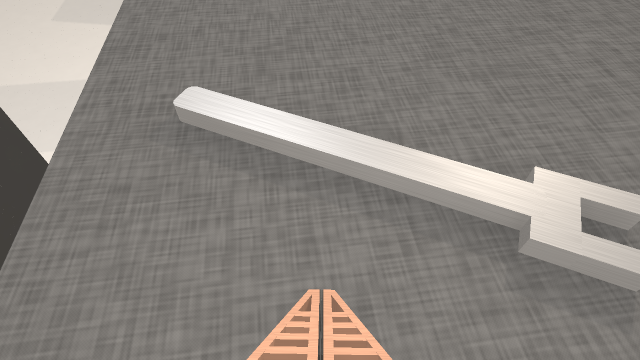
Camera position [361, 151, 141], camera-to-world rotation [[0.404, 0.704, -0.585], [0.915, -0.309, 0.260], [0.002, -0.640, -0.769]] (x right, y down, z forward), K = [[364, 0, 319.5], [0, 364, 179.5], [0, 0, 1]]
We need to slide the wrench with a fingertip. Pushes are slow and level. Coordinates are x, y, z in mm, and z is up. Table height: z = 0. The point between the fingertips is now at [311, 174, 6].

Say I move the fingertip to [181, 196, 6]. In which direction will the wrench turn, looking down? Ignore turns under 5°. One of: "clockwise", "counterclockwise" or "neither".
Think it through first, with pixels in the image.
The push goes from [321, 296] to [268, 90].
In the image, it goes mostly up.
The center of mass is at [395, 166].
The push's line passes left of the center of mass.
Pushing up, left of the center of mass, turns it clockwise.
Answer: clockwise

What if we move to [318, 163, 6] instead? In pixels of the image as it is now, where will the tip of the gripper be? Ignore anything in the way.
[300, 325]

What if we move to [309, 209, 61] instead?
[427, 171]
